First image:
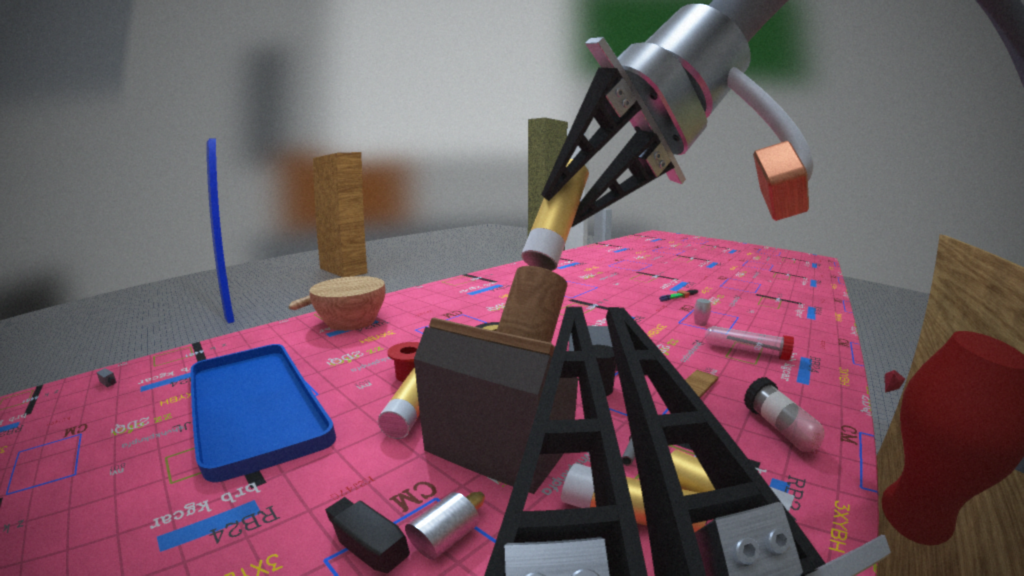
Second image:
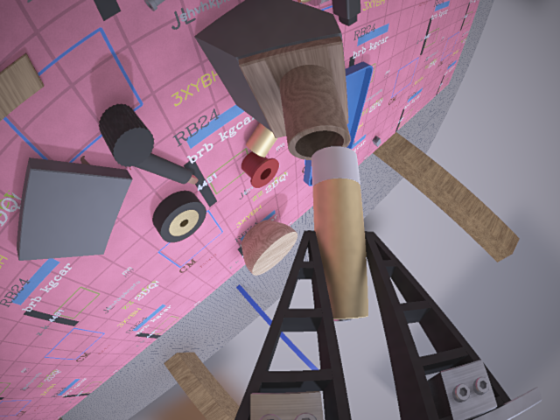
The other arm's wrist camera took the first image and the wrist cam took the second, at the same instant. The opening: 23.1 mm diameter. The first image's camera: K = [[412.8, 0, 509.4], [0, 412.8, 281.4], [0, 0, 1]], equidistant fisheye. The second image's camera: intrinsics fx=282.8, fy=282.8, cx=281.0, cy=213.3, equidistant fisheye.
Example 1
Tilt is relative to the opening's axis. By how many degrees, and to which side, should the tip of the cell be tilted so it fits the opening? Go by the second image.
6° to the left
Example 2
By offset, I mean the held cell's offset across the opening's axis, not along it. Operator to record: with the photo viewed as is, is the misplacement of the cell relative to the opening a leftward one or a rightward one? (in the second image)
Rightward
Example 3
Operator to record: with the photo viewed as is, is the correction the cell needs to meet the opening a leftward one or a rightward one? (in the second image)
Leftward
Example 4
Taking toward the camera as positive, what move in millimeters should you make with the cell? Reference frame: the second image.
2.1 mm
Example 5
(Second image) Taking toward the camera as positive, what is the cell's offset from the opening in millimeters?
-2.1 mm
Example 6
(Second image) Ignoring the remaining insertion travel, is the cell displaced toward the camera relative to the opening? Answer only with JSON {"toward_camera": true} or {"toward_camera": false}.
{"toward_camera": false}
